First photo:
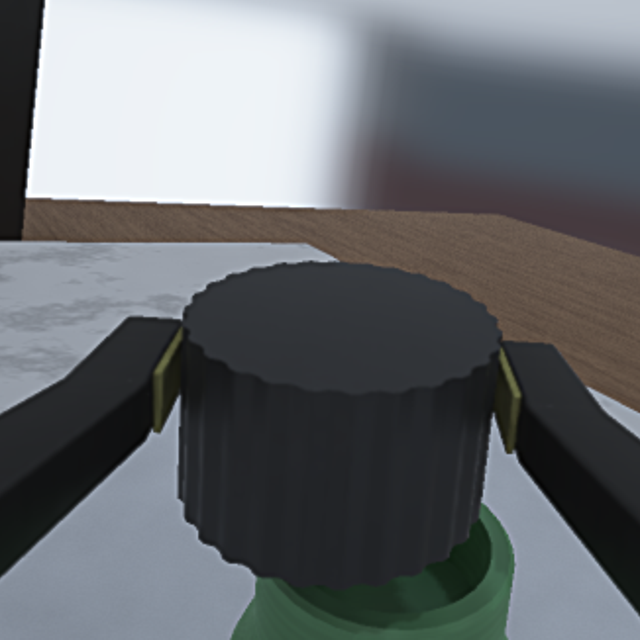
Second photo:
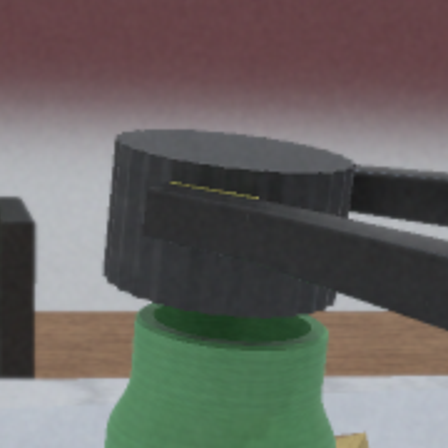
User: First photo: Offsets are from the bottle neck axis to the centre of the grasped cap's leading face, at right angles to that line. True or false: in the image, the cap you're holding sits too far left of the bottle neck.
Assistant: True
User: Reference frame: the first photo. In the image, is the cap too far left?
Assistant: Yes
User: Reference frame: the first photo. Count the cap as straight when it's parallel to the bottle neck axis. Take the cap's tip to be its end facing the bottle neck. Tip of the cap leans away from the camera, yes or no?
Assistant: Yes
